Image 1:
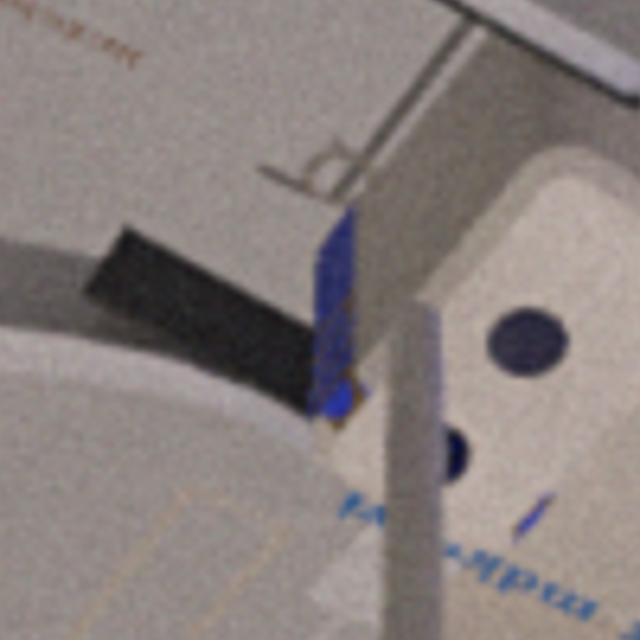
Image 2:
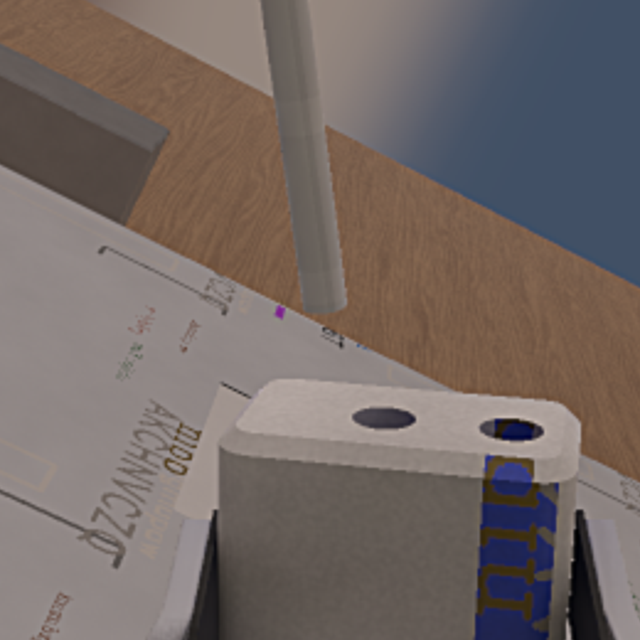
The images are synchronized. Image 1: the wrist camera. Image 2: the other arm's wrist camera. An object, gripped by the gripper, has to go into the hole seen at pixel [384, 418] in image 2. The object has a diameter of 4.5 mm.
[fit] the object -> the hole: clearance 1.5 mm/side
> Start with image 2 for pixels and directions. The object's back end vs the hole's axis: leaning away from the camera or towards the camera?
Towards
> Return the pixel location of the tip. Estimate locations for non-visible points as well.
[325, 305]
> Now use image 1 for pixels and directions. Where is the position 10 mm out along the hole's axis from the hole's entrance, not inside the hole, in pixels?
[531, 402]
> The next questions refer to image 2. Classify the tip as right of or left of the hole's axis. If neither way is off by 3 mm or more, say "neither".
Left
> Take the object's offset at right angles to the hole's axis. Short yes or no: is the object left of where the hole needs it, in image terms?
Yes
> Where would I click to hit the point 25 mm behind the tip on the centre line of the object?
[292, 63]
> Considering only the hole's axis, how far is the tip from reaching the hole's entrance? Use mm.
17.4 mm
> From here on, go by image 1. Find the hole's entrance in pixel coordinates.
[527, 342]
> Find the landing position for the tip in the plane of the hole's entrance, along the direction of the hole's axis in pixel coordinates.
[413, 222]
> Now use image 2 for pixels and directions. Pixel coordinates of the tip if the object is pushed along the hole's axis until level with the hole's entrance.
[321, 464]
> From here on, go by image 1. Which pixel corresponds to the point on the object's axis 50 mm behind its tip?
[412, 581]
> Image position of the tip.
[416, 324]
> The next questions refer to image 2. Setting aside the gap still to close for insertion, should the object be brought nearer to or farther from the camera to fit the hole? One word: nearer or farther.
farther
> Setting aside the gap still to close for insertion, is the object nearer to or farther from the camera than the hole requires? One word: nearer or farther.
nearer
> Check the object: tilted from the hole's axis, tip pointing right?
Yes
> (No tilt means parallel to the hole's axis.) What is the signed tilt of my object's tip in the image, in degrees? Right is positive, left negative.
8°
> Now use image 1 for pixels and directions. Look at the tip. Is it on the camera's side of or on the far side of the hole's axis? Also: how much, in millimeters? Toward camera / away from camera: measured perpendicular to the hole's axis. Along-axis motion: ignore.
Camera's side, 12.9 mm
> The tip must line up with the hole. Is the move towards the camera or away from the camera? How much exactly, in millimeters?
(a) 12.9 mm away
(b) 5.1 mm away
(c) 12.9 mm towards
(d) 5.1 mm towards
a
